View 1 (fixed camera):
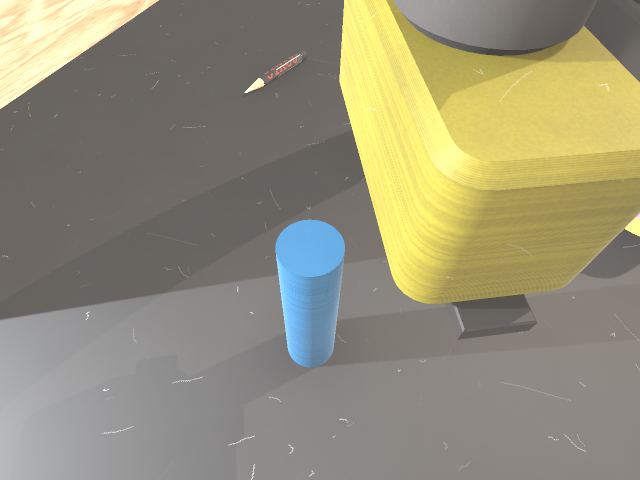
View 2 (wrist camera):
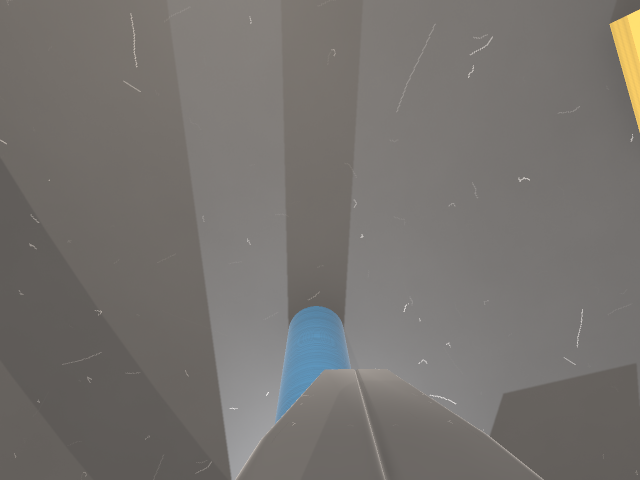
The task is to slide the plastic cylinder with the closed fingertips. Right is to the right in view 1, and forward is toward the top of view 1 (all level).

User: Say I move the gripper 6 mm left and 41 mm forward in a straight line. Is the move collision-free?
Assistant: Yes
